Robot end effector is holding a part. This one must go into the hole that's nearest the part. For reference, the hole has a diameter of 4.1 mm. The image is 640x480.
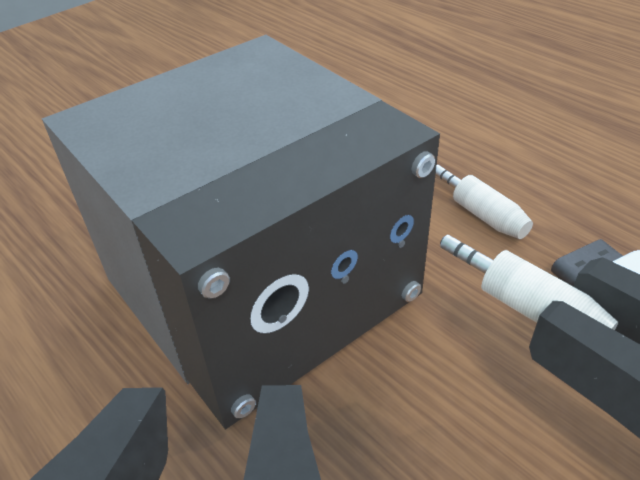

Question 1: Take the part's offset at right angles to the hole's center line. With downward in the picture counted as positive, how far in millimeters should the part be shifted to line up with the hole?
+3 mm
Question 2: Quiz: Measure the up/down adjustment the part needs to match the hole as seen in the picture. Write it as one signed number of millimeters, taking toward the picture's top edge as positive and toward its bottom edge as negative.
-3 mm
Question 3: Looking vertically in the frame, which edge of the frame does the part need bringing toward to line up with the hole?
The bottom edge
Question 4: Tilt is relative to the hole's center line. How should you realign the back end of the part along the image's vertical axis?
Tilt it down
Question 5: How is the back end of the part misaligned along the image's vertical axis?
Tilted up
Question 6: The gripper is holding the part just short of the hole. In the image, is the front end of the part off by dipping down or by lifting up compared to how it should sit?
down
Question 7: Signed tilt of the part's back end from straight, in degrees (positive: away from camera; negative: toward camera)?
+4.3°
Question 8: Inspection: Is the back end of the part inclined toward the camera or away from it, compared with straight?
The back end is inclined 4.3° away from the camera.
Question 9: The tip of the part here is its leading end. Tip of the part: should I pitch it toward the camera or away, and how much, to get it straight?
Away, 4.3°
